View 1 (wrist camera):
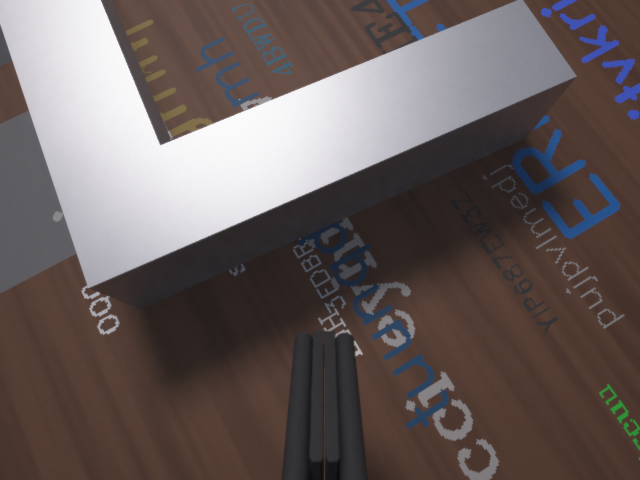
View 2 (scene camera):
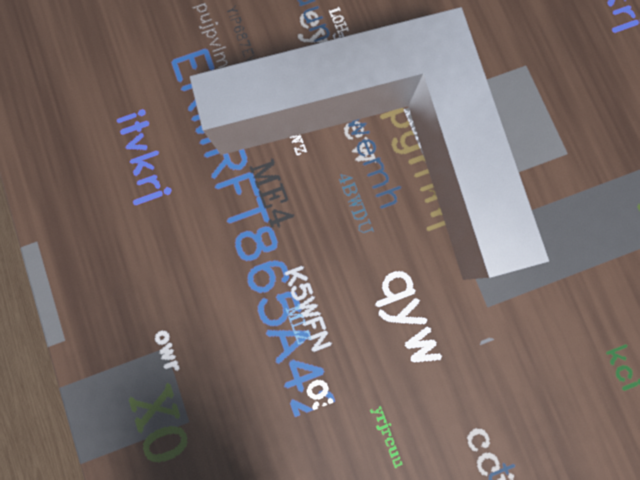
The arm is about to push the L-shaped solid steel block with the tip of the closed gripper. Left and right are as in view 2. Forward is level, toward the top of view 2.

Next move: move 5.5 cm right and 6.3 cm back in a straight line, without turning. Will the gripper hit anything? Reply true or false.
true
